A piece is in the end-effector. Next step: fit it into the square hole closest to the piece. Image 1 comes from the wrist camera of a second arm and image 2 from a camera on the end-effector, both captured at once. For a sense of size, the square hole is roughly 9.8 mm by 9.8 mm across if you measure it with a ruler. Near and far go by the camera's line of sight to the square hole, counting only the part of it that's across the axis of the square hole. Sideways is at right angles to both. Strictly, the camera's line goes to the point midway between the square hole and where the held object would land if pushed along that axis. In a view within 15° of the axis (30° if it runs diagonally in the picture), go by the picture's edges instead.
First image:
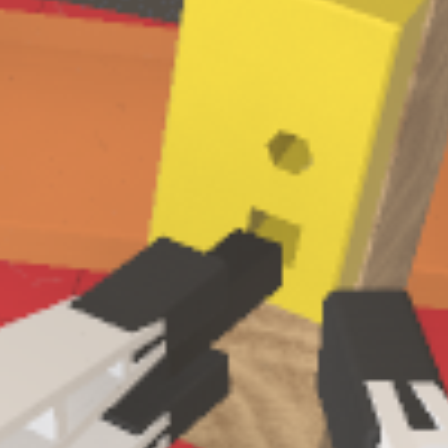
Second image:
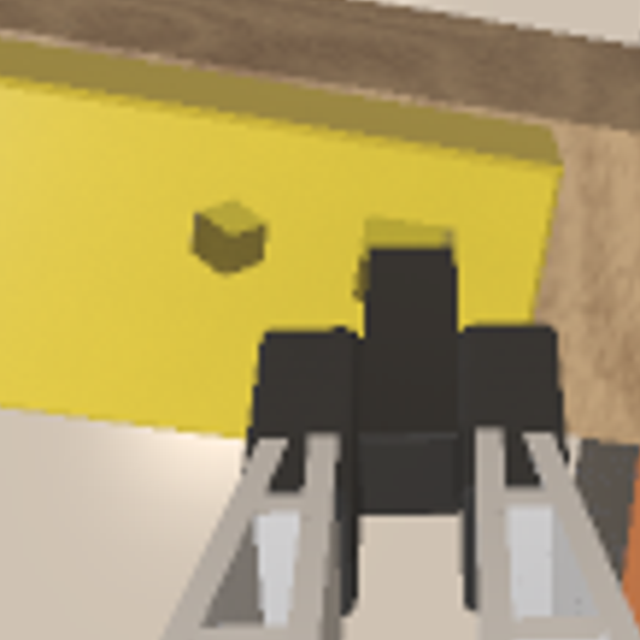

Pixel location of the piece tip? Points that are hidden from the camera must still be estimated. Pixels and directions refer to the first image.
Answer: [260, 256]

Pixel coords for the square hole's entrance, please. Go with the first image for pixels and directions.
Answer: [271, 238]

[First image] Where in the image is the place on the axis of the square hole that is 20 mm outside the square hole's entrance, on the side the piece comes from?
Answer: [224, 300]

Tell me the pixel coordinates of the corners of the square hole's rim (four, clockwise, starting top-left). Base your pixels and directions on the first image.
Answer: [251, 206], [302, 227], [292, 269], [242, 248]

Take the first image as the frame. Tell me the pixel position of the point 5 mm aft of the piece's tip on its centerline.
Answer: [244, 269]

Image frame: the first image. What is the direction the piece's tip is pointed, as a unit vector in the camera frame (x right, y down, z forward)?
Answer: [0.63, -0.45, 0.63]

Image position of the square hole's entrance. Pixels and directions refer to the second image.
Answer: [404, 264]

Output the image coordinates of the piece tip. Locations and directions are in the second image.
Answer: [413, 280]

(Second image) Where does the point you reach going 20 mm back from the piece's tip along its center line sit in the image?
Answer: [411, 390]

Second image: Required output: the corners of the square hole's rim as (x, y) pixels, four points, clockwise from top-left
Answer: [366, 214], [456, 228], [440, 312], [352, 299]

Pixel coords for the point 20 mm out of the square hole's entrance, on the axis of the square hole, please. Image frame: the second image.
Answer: [408, 335]

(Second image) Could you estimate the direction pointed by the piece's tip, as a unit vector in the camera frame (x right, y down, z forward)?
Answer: [-0.05, -0.52, 0.86]

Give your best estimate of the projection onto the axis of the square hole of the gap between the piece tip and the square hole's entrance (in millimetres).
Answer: 4.8

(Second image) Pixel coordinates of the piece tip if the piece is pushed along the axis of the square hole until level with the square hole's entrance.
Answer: [412, 265]

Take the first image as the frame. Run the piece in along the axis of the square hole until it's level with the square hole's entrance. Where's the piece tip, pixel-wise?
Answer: [271, 242]

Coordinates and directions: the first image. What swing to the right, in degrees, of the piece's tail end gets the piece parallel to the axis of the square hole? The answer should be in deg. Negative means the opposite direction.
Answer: 10

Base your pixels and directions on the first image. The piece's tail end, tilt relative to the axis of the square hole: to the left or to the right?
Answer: Left

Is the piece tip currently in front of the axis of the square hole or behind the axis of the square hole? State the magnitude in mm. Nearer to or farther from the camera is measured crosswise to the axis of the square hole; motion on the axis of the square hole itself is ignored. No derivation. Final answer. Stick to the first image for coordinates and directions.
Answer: 0.8 mm behind

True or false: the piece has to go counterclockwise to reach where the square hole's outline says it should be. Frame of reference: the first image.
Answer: False.

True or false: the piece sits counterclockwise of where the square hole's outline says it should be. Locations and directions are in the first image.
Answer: True.
